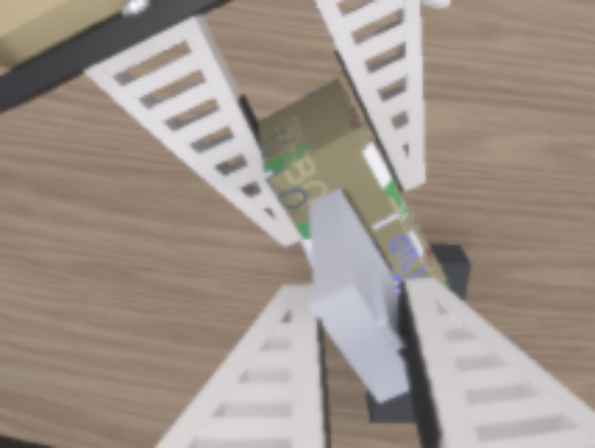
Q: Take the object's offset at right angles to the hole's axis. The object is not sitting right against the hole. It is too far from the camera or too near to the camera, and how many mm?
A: Too near to the camera, by 2.6 mm.
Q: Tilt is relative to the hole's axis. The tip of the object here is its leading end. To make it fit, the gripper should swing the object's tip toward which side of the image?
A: Left
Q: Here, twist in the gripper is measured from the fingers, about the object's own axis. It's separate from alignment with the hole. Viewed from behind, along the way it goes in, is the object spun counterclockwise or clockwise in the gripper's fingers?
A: counterclockwise
